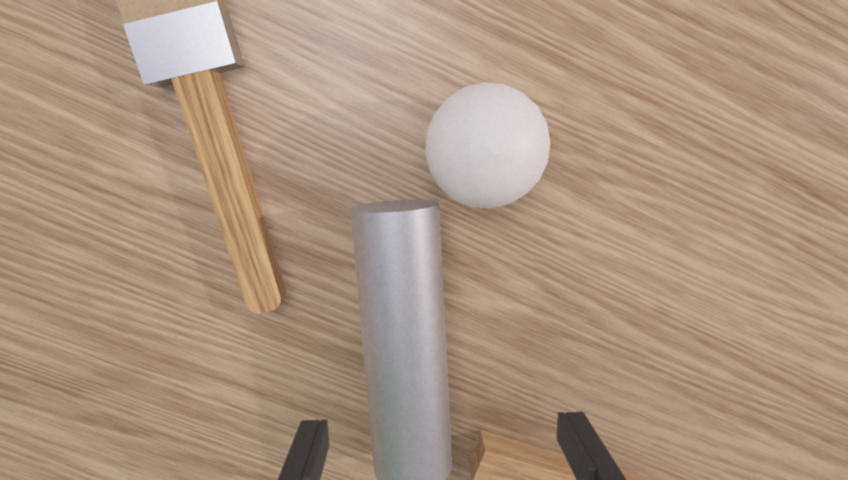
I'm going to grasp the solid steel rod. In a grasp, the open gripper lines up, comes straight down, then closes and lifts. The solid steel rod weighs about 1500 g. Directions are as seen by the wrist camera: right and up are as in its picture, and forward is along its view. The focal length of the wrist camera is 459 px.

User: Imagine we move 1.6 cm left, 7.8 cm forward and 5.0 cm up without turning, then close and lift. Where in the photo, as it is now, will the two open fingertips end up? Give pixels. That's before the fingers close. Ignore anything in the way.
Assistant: (329, 265) and (478, 261)

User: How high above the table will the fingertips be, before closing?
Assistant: 1.4 cm

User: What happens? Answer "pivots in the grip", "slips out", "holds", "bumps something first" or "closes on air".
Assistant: pivots in the grip

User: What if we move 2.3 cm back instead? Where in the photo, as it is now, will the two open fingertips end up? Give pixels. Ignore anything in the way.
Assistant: (311, 467) and (580, 458)

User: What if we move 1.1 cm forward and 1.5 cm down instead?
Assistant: (335, 462) and (547, 455)
